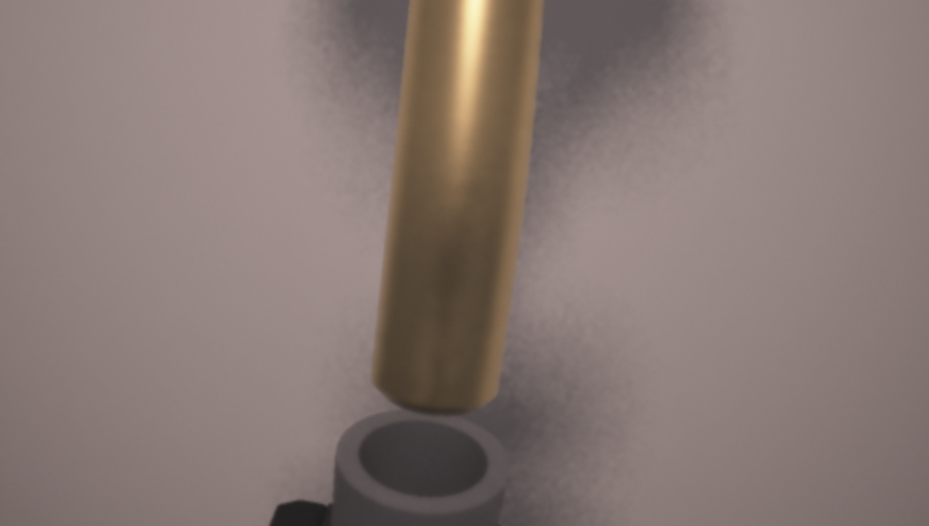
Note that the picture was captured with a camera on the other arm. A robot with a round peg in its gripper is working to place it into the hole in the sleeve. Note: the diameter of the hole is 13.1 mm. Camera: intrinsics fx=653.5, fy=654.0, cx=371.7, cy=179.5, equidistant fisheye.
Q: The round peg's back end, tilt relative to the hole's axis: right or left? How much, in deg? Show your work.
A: Tip at x=432, y=395
30 mm back along its center line: x=470, y=76
If it were straight, that would be at x=469, y=74
The difference has a component of 0.7 px right
At about 11.58 px/mm, that's 0.7 / 11.58 = 0.1 mm
Its back end leans asin(0.1 / 30) = 0° that way
Final answer: 0°

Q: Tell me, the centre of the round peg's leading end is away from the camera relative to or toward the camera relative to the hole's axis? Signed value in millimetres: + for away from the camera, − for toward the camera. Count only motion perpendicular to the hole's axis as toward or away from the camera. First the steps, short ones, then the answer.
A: Tip at x=432, y=395, hole at x=423, y=456
Gap along the axis ≈ 7.2 mm
Pushed straight in, it lands at x=423, y=454
Its miss has a component of 1.2 px away from the camera
Scale that way ≈ 5.79 px/mm
Offset = 1.2 / 5.79 = 0.2 mm
Final answer: 0.2

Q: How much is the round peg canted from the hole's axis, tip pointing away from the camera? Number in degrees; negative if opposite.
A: -9
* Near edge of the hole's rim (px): x=417, y=496
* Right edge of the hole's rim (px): x=488, y=463
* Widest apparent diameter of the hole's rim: 130 px
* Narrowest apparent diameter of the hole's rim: 76 px
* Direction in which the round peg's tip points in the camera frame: [-0.10, 0.99, 0.07]
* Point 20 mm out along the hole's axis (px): x=448, y=272
